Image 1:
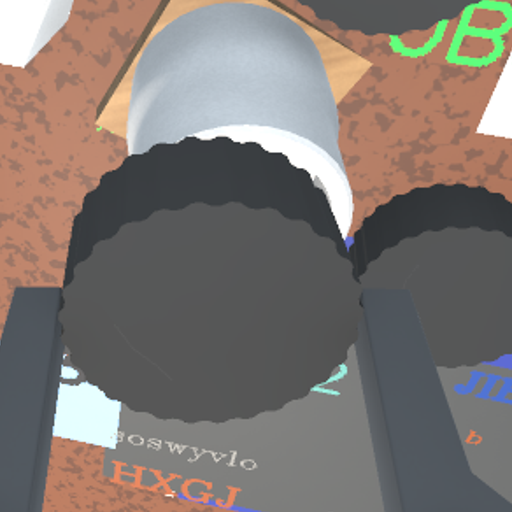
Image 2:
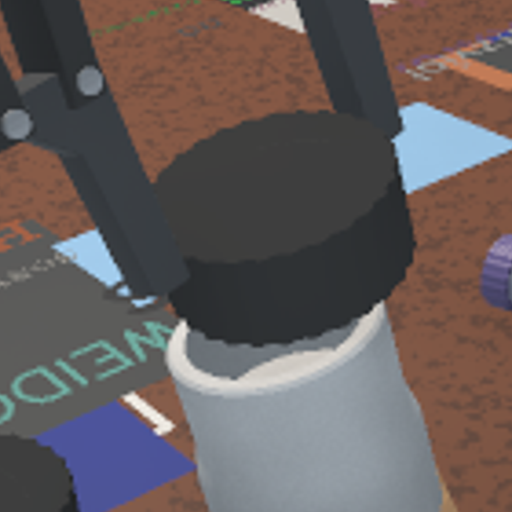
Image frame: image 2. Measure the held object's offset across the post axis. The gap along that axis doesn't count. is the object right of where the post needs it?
yes
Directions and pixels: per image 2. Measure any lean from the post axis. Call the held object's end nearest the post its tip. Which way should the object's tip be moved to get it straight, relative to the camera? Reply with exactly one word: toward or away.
toward
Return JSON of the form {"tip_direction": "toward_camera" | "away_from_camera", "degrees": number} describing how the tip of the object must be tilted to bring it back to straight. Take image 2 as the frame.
{"tip_direction": "toward_camera", "degrees": 6}
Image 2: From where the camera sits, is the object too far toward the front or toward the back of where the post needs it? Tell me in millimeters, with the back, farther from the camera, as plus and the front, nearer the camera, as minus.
+2.9 mm
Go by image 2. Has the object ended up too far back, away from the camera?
Yes
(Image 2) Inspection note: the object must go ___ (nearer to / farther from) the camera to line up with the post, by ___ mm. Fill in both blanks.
Nearer to, 2.9 mm
